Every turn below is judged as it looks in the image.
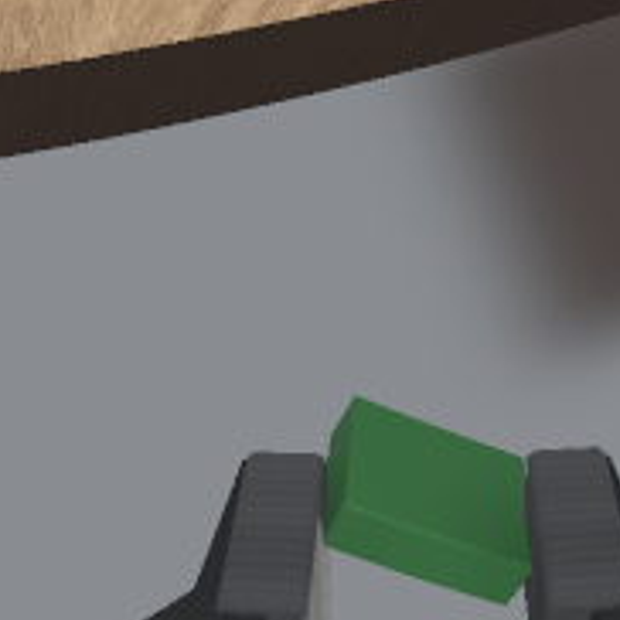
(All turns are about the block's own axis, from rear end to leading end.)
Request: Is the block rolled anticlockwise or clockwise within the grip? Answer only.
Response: Clockwise

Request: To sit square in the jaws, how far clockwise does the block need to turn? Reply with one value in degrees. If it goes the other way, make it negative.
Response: -27

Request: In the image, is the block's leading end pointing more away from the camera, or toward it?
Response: Away
